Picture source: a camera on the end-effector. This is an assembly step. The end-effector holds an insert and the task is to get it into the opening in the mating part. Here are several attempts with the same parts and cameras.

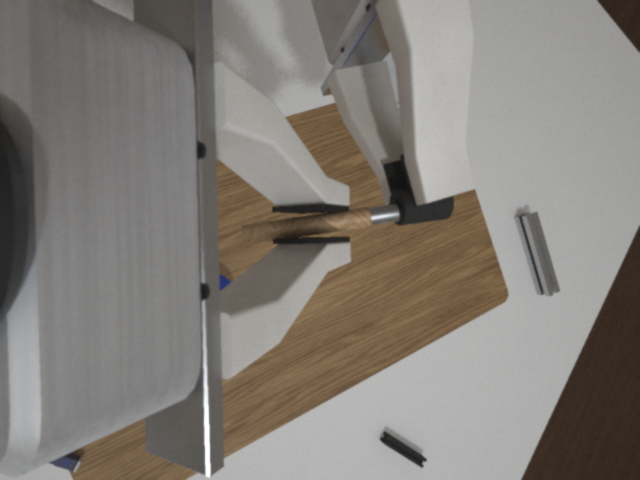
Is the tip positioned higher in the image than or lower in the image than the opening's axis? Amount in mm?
lower, 2.1 mm

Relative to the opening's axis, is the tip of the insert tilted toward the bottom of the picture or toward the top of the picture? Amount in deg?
up, 1°

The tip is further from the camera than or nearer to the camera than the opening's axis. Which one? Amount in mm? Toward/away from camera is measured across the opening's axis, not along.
nearer, 5.6 mm
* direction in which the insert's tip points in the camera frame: [0.99, -0.15, 0.05]
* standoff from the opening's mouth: 2.7 mm

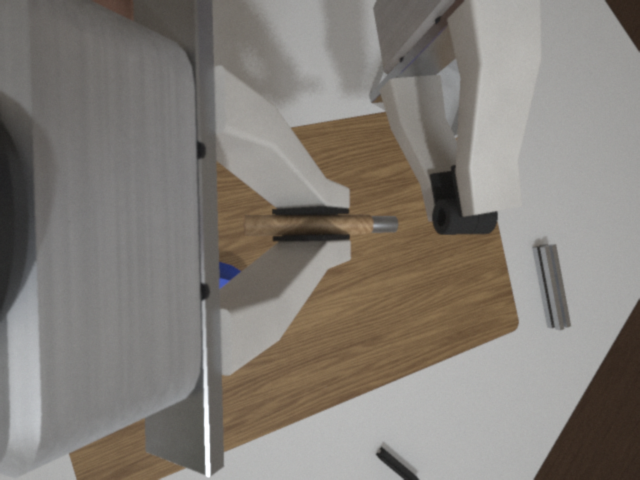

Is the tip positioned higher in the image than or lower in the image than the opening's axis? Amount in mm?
lower, 3.0 mm

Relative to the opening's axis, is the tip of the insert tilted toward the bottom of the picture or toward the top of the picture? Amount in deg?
0°

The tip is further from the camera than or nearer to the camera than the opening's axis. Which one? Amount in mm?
further, 2.7 mm
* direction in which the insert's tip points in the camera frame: [0.97, -0.02, 0.24]
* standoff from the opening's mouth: 21.1 mm

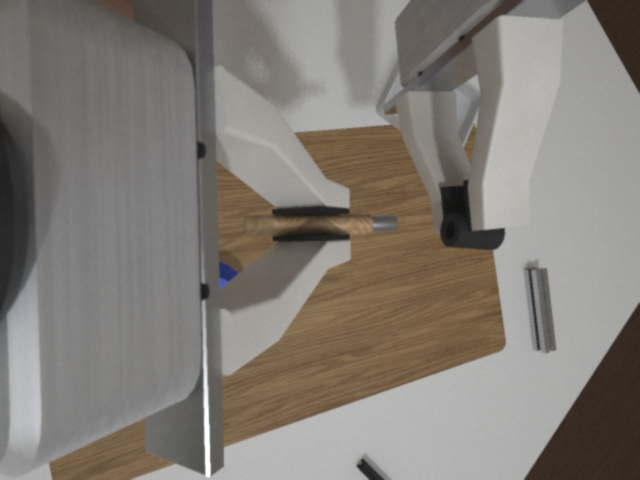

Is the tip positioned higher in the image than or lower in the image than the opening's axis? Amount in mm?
higher, 0.9 mm

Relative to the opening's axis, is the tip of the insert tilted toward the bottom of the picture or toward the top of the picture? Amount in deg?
up, 5°

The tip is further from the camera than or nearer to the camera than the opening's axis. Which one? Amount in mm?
further, 2.6 mm
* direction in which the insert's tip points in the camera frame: [0.96, -0.02, 0.26]
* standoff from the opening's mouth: 26.4 mm

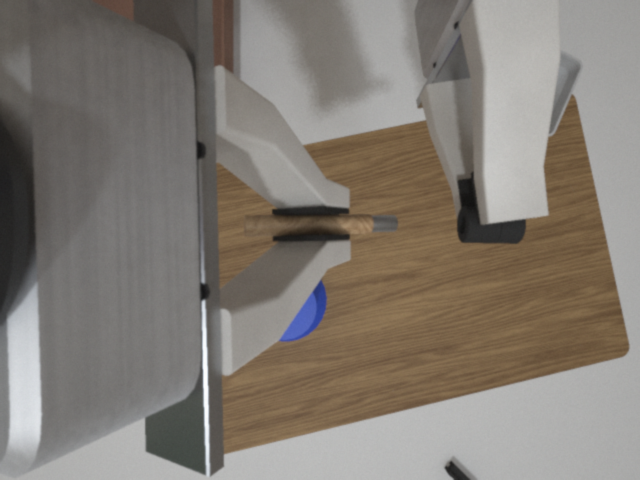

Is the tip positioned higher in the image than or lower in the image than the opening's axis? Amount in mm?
0.0 mm

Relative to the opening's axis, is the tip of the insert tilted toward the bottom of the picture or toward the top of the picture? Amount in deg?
up, 2°

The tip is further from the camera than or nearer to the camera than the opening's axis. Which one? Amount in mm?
further, 1.4 mm
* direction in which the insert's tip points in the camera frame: [0.96, -0.02, 0.26]
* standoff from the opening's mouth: 29.5 mm

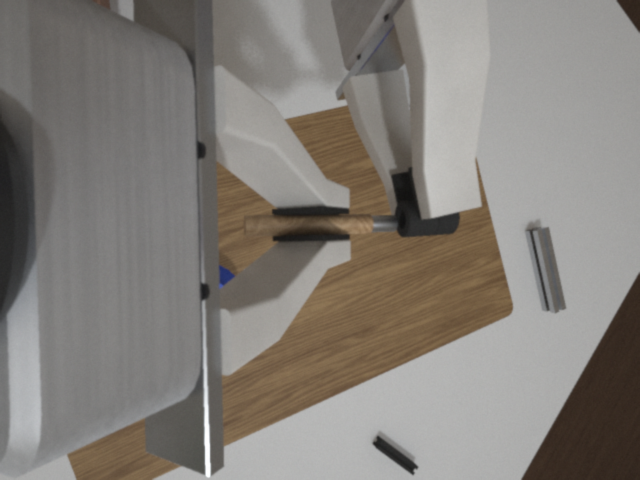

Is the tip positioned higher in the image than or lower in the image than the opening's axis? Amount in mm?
lower, 1.5 mm

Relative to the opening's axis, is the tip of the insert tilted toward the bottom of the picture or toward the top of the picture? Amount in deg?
down, 2°

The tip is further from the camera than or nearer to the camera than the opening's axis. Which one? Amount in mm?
further, 1.9 mm
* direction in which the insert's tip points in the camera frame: [0.96, -0.02, 0.26]
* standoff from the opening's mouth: 2.7 mm

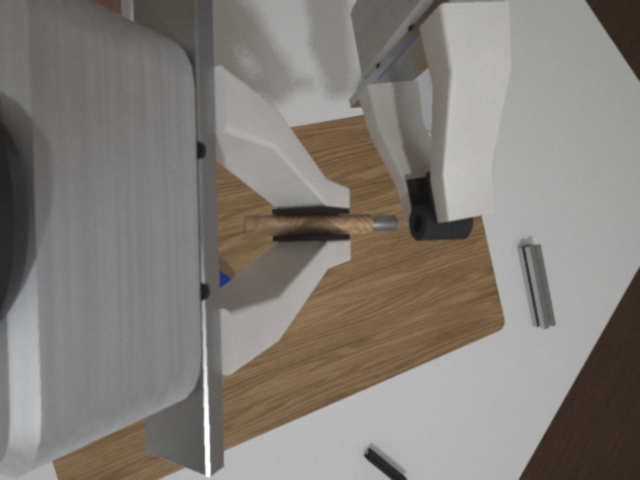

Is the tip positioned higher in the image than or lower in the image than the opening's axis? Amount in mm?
0.0 mm

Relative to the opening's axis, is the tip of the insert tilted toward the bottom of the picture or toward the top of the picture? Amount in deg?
0°

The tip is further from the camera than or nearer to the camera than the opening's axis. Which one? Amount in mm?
0.0 mm
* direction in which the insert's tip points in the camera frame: [0.96, -0.02, 0.26]
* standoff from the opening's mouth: 11.1 mm

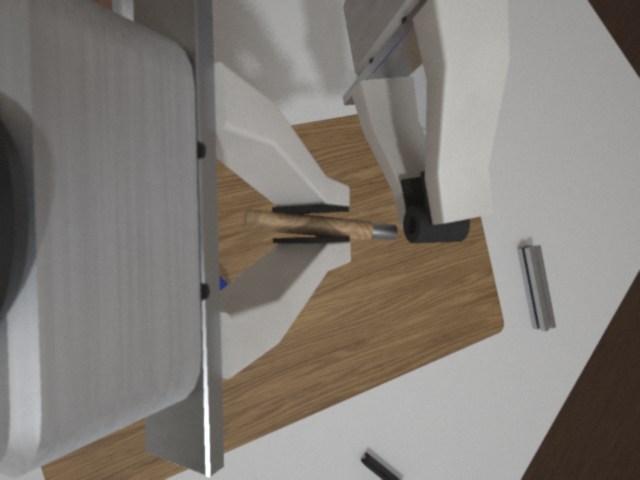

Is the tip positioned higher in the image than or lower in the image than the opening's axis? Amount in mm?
lower, 3.4 mm

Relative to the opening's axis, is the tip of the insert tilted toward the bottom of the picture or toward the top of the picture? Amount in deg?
down, 6°

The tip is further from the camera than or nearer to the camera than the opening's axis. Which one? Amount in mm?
further, 6.8 mm
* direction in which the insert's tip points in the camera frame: [0.96, 0.08, 0.27]
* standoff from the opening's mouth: 4.9 mm

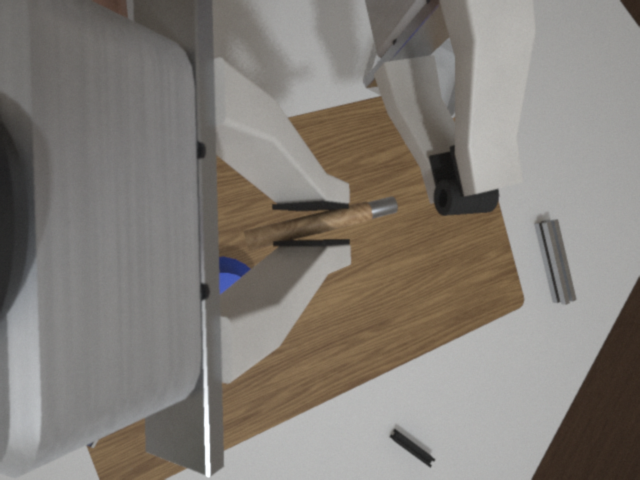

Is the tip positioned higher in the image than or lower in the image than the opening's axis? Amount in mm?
lower, 1.4 mm

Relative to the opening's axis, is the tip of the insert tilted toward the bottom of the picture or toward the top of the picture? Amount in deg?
up, 10°

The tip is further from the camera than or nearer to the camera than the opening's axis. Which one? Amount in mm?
nearer, 0.1 mm
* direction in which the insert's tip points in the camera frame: [0.96, -0.24, 0.16]
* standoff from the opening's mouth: 23.5 mm
